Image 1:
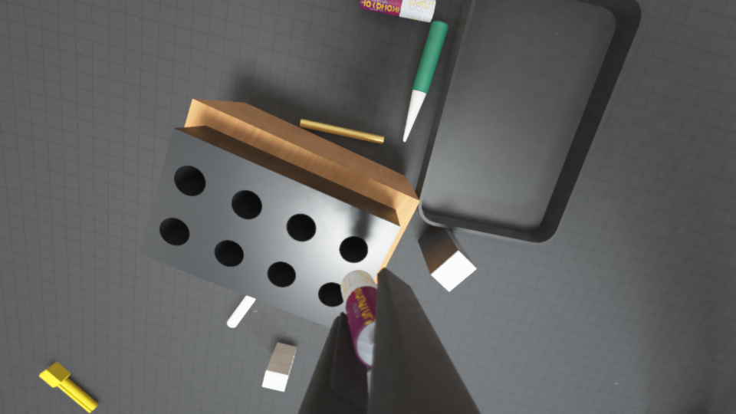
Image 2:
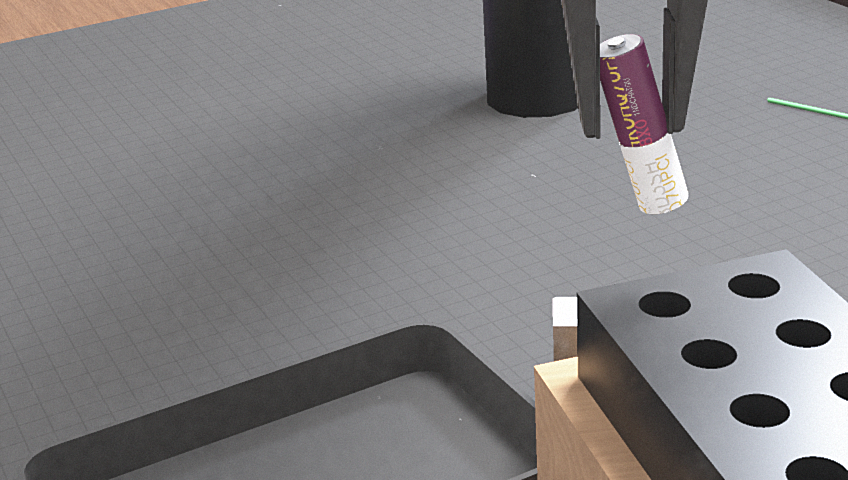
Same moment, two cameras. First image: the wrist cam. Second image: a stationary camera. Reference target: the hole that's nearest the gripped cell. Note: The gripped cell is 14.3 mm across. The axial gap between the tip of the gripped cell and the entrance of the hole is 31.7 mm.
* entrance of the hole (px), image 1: [353, 249]
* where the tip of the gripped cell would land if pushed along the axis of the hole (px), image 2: [661, 297]
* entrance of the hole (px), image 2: [664, 304]
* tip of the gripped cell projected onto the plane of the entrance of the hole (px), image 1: [359, 254]

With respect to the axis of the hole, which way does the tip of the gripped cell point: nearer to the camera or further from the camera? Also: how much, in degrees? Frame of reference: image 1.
further, 13 degrees

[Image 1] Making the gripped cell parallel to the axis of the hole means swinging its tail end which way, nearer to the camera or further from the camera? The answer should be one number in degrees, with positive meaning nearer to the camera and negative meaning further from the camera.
-13
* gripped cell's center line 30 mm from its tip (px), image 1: [369, 314]
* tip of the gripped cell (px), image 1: [357, 286]

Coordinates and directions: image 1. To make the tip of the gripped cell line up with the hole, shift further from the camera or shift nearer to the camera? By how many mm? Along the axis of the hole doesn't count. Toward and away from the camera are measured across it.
nearer, 2.1 mm

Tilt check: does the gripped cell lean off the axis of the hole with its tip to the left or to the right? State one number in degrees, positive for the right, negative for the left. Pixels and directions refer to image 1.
-8
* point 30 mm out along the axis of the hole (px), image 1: [350, 278]
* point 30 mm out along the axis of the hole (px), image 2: [666, 213]
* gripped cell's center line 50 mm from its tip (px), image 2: [617, 45]
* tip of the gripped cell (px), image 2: [663, 201]
